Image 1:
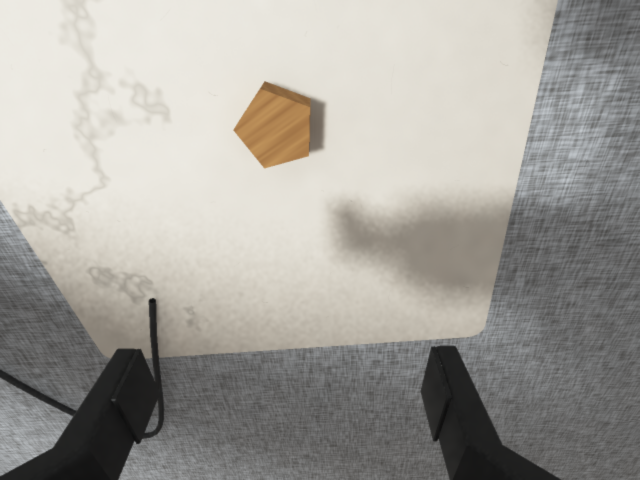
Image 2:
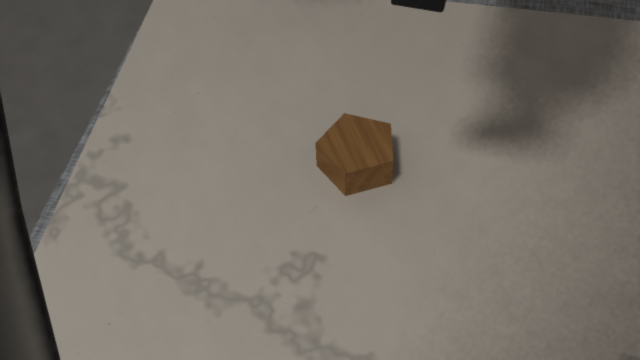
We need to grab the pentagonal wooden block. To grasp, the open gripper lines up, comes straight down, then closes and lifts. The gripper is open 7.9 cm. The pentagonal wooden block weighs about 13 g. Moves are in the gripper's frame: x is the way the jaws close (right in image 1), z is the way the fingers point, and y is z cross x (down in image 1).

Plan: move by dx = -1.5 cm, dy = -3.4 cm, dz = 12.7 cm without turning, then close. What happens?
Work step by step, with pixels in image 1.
Open fingertips: (197, 123) and (347, 121)
Their height above the table: 1.3 cm
Way in: clear.
The fingers overlap it by 0.5 cm from their tips.
Width at the pads: 3.9 cm
Once gripped, the pads press on it head-on.
Weight: about 13 g
Center of mass: (277, 126), 0.3 cm horizontally from the middle of where it's gripped
The pads can hold that.
Answer: It's held firmly, and lifts cleanly.

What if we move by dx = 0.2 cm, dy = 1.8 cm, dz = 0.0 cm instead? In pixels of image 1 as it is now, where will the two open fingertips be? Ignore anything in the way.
(172, 407) and (422, 405)

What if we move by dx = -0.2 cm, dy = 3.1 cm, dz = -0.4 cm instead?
(166, 441) and (407, 439)

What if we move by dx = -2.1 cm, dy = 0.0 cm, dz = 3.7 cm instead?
(133, 287) and (345, 285)
